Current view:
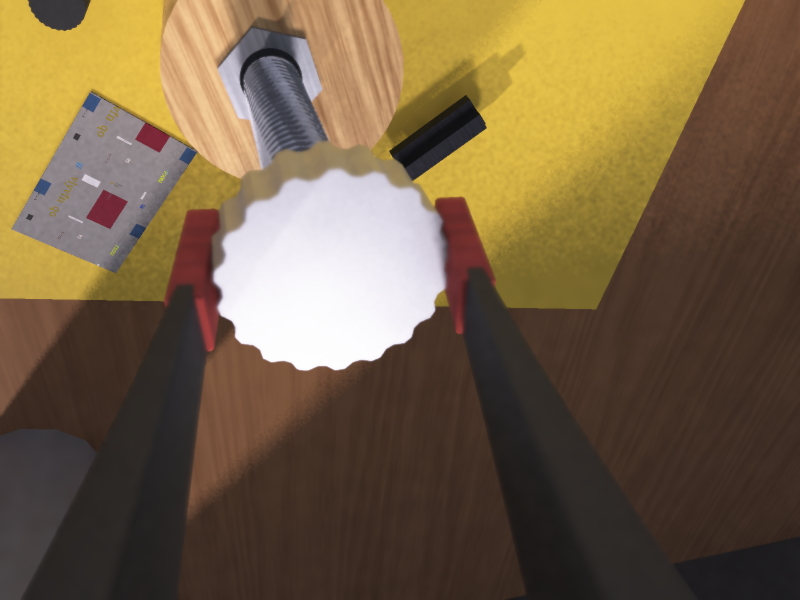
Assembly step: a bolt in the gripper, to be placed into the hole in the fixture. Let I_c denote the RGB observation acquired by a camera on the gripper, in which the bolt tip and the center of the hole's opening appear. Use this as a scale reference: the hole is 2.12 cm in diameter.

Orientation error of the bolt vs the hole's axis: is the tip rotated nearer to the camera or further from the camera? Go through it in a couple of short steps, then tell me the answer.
If it were straight, the bolt would be seen about 21° from end-on
It's seen about 19° from end-on
Its back end leans 21 - 19 = 2° nearer to the camera, so its tip points further from the camera
=> further
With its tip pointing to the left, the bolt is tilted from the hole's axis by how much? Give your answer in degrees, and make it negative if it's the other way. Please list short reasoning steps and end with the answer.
Tip at [271, 84]
50 mm back along its center line: [291, 141]
If it were straight, that would be at [290, 147]
The difference has a component of 2.6 px to the right
At about 3.53 px/mm, that's 2.6 / 3.53 = 0.7 mm
Its back end leans asin(0.7 / 50) = 1° that way, so its tip points to the left
=> 1
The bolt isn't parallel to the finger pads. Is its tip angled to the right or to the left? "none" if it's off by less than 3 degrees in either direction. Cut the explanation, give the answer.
left
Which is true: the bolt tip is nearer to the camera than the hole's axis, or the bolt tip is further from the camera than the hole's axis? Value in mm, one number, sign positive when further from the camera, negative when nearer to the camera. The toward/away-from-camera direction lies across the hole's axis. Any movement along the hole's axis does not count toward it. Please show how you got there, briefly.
Tip at [271, 84], hole at [271, 79]
Gap along the axis ≈ 0.5 mm
Pushed straight in, it lands at [271, 83]
Its miss has a component of 3.9 px further from the camera
Scale that way ≈ 2.92 px/mm
Offset = 3.9 / 2.92 = 1.3 mm
=> 1.3
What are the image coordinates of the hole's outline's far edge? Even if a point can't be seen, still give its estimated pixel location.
[279, 108]
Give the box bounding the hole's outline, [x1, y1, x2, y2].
[239, 48, 302, 109]
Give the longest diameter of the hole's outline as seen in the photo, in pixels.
63 px
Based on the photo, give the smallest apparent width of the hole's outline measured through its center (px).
61 px
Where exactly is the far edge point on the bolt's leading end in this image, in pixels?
[279, 108]
